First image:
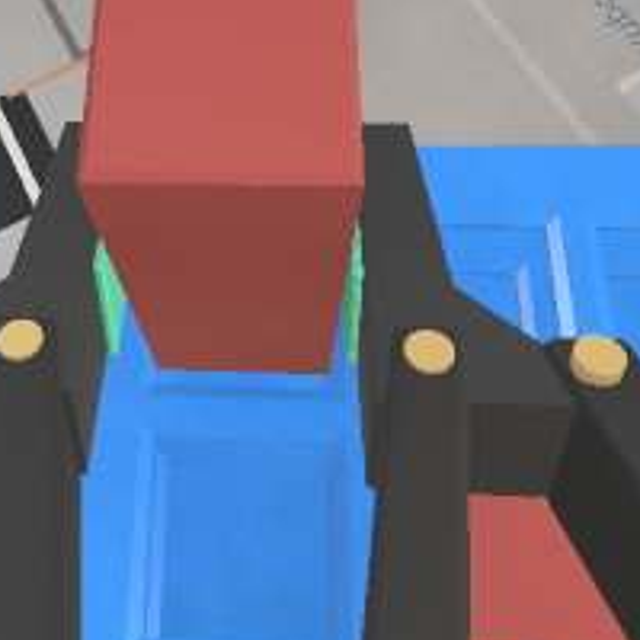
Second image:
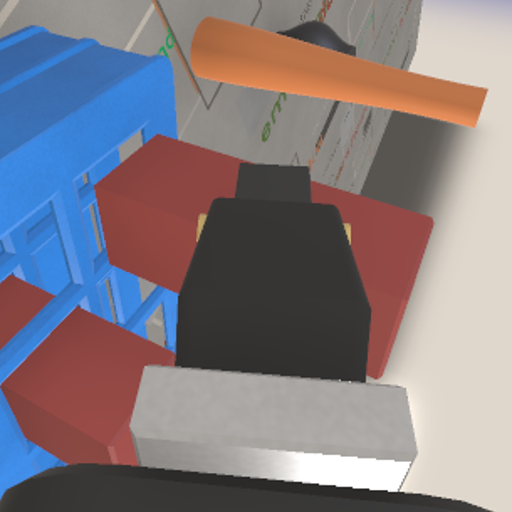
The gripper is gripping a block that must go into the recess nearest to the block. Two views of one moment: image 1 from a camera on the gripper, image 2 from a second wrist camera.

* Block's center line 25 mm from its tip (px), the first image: (238, 236)
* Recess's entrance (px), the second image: (122, 196)
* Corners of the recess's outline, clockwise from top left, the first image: (164, 218), (327, 221), (332, 388), (155, 382)
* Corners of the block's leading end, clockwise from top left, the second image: (93, 185), (153, 137), (160, 207), (108, 258)
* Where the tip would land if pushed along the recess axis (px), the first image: (244, 295)
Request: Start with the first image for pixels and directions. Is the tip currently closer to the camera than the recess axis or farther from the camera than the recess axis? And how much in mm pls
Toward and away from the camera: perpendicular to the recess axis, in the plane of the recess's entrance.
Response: 0.6 mm farther
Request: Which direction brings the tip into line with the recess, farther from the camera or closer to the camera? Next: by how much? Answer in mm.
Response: 0.6 mm closer
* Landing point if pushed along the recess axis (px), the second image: (123, 194)
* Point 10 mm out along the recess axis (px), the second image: (153, 207)
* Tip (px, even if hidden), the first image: (243, 291)
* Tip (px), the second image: (130, 197)
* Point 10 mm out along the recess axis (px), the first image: (242, 279)
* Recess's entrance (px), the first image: (244, 299)
